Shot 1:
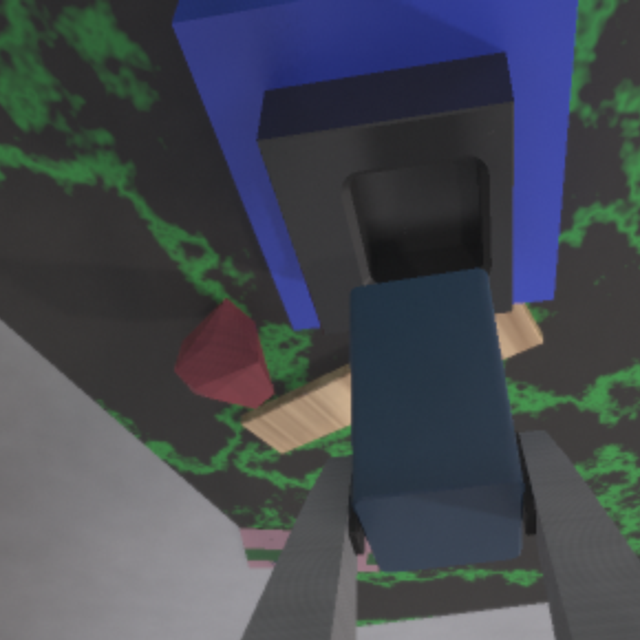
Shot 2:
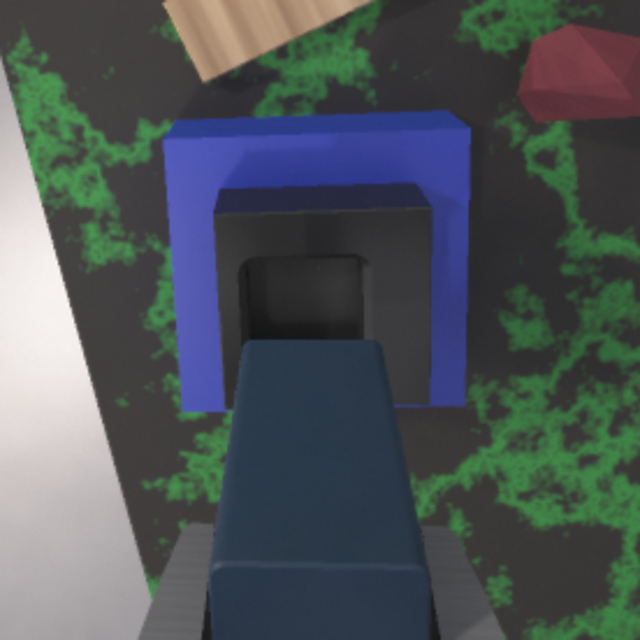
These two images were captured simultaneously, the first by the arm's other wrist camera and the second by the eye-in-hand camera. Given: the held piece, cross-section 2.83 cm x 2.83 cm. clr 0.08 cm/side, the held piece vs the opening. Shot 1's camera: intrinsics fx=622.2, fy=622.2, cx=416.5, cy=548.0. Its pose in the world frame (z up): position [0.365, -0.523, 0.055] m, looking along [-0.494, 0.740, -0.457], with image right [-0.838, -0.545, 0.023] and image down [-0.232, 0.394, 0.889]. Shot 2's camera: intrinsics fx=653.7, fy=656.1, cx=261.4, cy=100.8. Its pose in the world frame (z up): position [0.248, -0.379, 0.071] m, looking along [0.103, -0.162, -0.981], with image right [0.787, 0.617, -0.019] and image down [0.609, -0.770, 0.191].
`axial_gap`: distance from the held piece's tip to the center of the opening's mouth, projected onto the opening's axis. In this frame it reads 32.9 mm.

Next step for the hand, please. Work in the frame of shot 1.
Swing the held piece's tail end 2 degrees left, pivoting on its leading end. Then push it straight in.
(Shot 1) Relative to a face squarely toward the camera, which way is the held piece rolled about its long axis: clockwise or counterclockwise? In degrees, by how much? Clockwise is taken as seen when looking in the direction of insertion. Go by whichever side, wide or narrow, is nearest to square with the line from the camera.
Counterclockwise, 3 degrees
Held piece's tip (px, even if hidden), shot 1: (424, 330)
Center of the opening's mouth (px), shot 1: (420, 232)
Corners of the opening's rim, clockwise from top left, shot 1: (346, 182), (479, 162), (484, 276), (372, 290)
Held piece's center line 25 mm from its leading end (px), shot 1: (433, 420)
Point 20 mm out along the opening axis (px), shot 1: (423, 290)
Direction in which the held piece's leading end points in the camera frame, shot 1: [-0.06, -0.88, 0.47]
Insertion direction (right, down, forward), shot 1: [-0.02, -0.89, 0.46]
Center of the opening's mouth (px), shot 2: (306, 317)
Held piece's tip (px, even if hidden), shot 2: (313, 400)
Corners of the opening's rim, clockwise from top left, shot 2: (245, 264), (364, 260), (365, 368), (250, 371)
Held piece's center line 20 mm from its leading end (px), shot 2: (315, 474)
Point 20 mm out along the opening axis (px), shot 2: (310, 362)
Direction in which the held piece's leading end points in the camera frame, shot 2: [0.06, -0.21, 0.98]
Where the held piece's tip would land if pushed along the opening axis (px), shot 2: (305, 318)
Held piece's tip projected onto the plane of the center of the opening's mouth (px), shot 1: (421, 232)
